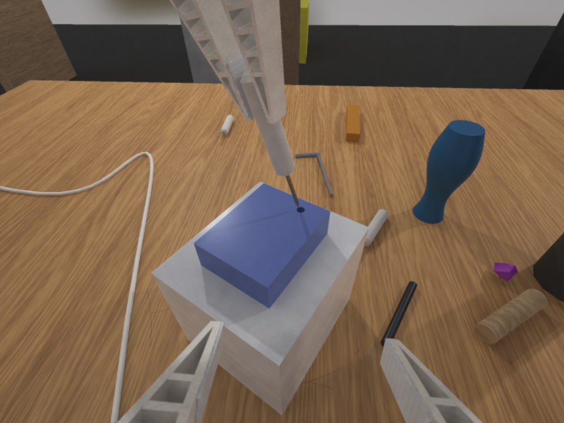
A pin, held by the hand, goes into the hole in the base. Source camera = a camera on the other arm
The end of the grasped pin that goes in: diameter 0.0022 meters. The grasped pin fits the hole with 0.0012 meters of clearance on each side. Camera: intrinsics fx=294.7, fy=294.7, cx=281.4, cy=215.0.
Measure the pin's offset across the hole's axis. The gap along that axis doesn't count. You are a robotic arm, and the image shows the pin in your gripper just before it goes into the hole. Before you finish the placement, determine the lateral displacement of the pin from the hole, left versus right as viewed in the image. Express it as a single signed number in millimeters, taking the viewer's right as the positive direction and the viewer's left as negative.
-1 mm
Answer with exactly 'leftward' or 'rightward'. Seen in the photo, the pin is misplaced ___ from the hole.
leftward
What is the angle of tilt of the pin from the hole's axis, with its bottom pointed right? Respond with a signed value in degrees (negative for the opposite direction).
16
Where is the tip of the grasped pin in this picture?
(298, 207)
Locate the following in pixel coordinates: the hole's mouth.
(300, 209)
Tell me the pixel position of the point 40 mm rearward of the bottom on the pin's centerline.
(277, 145)
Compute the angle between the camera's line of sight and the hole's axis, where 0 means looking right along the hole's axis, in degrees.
47 degrees
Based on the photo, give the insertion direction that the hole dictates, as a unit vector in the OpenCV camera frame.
[0.01, 0.72, 0.69]
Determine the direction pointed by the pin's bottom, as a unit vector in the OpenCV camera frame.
[0.29, 0.69, 0.66]
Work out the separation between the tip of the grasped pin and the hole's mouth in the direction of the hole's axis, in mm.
2 mm
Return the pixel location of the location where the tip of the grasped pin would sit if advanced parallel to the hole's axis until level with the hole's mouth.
(298, 209)
